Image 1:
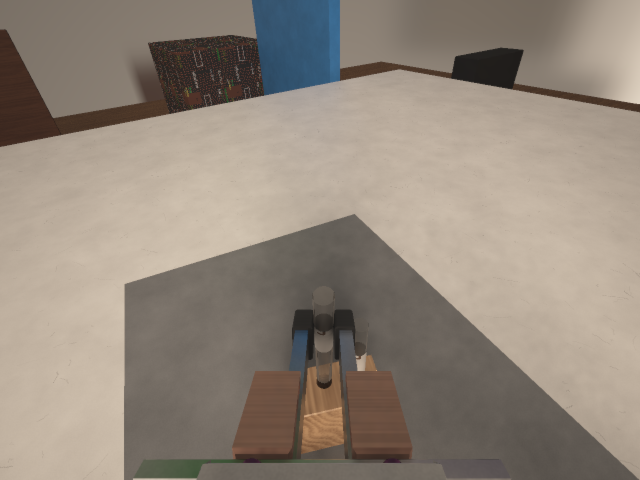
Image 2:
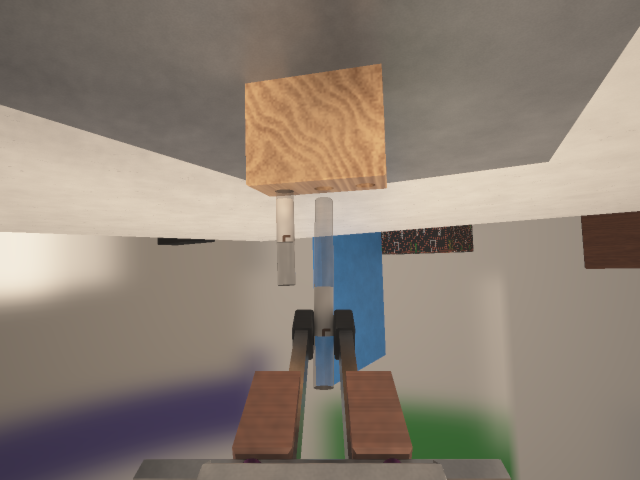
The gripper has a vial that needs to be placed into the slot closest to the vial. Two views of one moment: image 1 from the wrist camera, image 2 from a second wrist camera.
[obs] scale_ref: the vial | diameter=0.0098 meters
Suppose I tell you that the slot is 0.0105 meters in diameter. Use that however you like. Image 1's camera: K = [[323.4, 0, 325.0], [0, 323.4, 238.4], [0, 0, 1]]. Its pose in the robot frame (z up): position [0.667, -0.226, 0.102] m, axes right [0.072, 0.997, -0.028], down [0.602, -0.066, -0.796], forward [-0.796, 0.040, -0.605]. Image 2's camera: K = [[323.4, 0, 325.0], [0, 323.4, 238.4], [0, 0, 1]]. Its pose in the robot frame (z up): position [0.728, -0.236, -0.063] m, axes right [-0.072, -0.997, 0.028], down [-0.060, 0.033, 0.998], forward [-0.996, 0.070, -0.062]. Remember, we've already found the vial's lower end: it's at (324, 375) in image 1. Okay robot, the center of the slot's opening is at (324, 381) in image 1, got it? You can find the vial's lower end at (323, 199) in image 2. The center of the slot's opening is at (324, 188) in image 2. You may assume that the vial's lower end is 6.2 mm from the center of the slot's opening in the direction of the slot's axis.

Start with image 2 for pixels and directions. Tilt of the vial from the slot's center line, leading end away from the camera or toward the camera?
away
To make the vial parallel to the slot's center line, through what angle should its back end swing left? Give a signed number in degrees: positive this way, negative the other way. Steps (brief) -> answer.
Leading end at (323, 199)
50 mm back along its center line: (323, 292)
If it were straight, that would be at (326, 292)
The difference has a component of 2.7 px left
At about 1.92 px/mm, that's 2.7 / 1.92 = 1.4 mm
Its back end leans asin(1.4 / 50) = 2° that way, so its leading end points right
Answer: -2
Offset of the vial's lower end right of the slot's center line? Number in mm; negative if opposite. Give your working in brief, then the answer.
Leading end at (323, 199), slot at (324, 188)
Gap along the axis ≈ 6.2 mm
Pushed straight in, it lands at (323, 188)
Its miss has a component of 0.4 px left
Scale that way ≈ 1.83 px/mm
Offset = 0.4 / 1.83 = 0.2 mm
Answer: -0.2
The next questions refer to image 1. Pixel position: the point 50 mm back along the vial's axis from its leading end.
(323, 341)
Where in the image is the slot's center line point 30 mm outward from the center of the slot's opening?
(322, 354)
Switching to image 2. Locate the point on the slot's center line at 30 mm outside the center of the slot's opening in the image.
(325, 243)
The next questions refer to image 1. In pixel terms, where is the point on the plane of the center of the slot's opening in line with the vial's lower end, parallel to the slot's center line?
(324, 381)
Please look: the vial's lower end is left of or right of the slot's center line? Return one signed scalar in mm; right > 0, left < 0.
0.2
